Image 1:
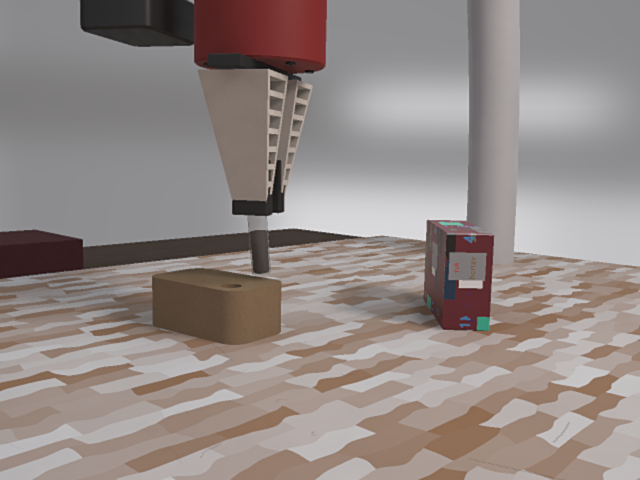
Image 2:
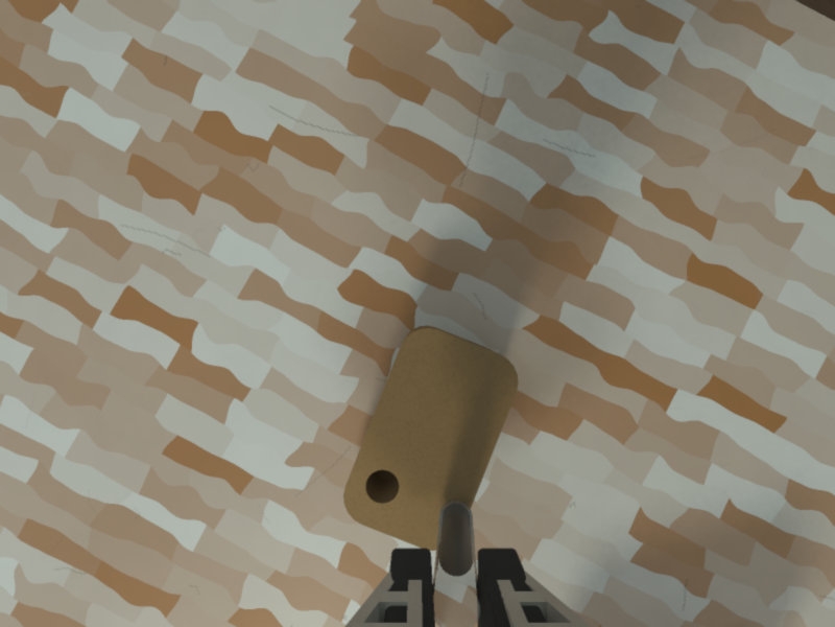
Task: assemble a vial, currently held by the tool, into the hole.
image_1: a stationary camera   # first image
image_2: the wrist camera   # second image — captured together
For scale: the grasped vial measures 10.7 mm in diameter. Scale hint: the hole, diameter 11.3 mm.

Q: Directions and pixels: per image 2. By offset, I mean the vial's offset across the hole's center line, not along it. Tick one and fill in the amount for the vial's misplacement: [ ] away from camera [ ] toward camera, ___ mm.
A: Away from camera, 8.1 mm

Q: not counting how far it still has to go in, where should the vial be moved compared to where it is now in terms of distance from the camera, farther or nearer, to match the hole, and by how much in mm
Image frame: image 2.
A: nearer, 8.1 mm

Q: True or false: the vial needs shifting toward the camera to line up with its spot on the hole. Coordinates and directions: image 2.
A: True

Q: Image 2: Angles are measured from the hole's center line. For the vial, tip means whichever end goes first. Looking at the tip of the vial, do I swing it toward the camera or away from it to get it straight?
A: Toward

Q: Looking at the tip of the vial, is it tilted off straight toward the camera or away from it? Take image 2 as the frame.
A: Away

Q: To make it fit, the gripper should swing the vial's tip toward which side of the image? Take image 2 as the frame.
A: Left

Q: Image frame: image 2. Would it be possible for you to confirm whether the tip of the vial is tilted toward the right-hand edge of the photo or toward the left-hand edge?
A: It is tilted toward the right-hand edge.

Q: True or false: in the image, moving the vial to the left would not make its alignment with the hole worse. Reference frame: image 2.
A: True
